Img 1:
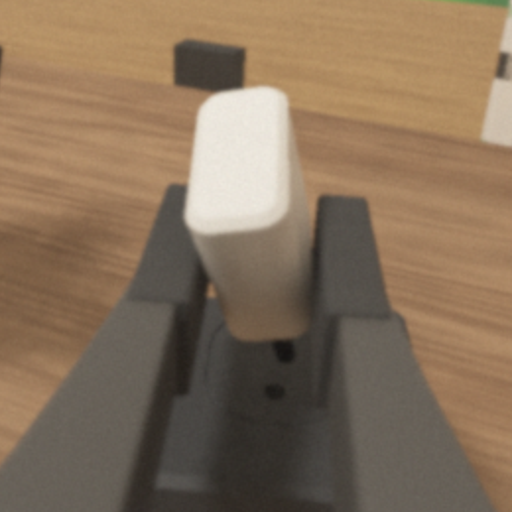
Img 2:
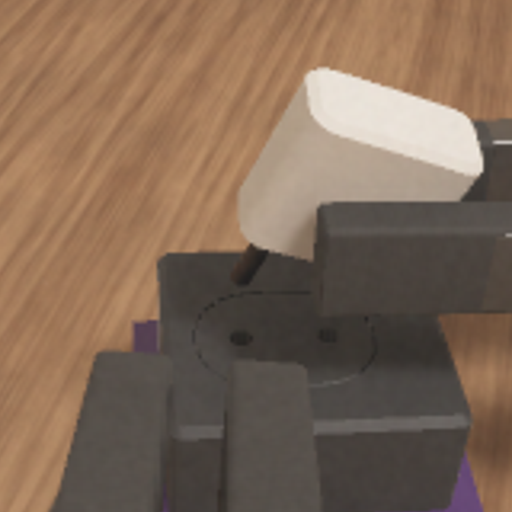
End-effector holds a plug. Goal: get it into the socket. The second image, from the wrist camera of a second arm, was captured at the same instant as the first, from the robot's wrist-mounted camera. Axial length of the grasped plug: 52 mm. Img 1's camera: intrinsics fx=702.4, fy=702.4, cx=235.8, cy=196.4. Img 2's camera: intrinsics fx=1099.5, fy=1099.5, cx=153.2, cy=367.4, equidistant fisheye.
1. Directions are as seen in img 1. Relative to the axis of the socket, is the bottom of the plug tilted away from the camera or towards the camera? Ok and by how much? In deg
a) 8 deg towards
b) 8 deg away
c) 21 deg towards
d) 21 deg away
d

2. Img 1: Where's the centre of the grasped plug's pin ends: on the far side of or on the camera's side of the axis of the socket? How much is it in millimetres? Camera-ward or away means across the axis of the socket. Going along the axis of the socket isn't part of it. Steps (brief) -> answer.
Img 1: bottom at (286, 318), socket at (275, 362)
Img 2: bottom at (281, 289), socket at (285, 336)
Let g be the gap along the axis, d the offset away from img 1's camera, and s the offset to the right in img 1
s ≈ 1.5 mm
In img 1 it looks 9.8 mm out along the axis: 0.77 g + 0.64 d = 9.8
In img 2 it looks -1.6 mm across the axis (right is positive): -0.99 d - 0.13 s = -1.6
Solving: g = 11.5 mm, d = 1.4 mm
=> 1.4 mm to the far side

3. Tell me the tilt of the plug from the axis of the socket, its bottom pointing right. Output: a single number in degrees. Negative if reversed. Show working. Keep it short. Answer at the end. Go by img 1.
Bottom at (286, 318)
50 mm back along its center line: (240, 157)
If it were straight, that would be at (305, 107)
The difference has a component of 57.6 px left
At about 5.45 px/mm, that's 57.6 / 5.45 = 10.6 mm
Its tail end leans asin(10.6 / 50) = 12° that way, so its bottom points right
=> 12

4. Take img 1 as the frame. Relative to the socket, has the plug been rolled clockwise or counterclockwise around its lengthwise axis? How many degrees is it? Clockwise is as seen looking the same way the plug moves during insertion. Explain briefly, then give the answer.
Across its bottom, its midline runs from (276, 319) to (295, 318)
Matched to the socket, that would run from (276, 319) to (295, 318)
So it's rolled about 0°
=> 0 deg

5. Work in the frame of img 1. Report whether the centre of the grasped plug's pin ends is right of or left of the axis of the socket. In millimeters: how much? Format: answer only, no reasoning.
1.5 mm right

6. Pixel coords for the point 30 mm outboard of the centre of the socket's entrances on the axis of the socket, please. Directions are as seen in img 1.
(285, 250)

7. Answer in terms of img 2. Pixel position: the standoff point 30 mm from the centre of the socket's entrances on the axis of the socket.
(293, 221)

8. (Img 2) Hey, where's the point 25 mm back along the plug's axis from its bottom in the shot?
(333, 213)

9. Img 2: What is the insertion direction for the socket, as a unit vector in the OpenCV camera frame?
[0.02, 0.74, 0.67]

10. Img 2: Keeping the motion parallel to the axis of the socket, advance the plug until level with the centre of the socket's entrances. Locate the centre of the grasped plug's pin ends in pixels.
(278, 332)

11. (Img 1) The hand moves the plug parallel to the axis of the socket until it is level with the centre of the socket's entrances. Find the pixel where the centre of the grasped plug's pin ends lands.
(282, 359)
